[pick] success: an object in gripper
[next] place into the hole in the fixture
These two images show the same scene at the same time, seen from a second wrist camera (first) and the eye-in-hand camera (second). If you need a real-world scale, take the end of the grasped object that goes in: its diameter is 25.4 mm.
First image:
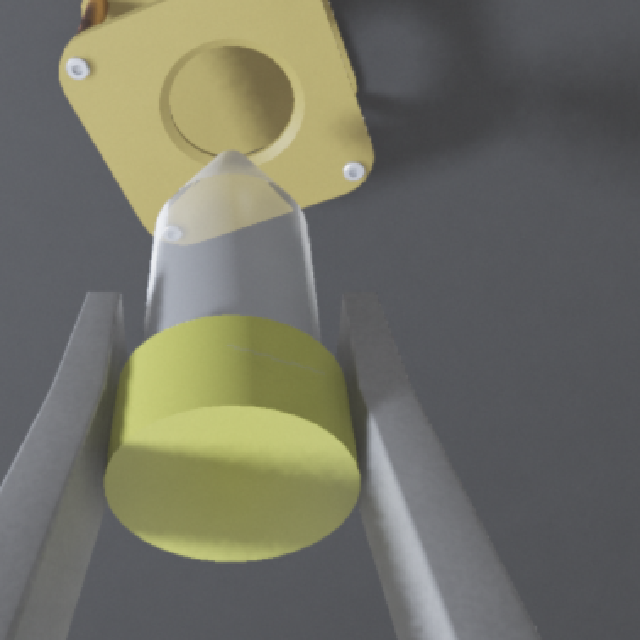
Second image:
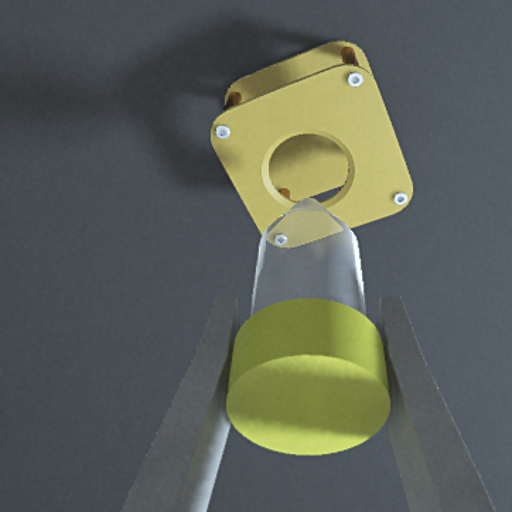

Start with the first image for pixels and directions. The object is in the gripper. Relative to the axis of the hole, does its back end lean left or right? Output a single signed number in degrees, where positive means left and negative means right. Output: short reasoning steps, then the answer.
Tip at [231, 164]
50 mm back along its center line: [231, 355]
If it were straight, that would be at [231, 355]
The difference has a component of 0.5 px right
At about 7.11 px/mm, that's 0.5 / 7.11 = 0.1 mm
Its back end leans asin(0.1 / 50) = 0° that way
Answer: 0
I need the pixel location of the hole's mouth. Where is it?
[231, 107]
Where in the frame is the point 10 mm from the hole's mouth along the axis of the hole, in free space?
[231, 132]
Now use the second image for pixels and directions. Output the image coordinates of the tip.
[308, 207]
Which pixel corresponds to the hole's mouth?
[308, 172]
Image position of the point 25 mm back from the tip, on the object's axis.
[308, 258]
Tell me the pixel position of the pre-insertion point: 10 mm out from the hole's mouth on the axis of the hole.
[308, 186]
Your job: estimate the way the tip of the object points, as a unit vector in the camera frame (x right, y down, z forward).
[0.00, -0.63, 0.78]
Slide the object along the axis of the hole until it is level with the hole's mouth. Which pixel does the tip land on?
[308, 172]
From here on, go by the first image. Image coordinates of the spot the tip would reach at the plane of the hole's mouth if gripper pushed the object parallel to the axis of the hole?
[231, 107]
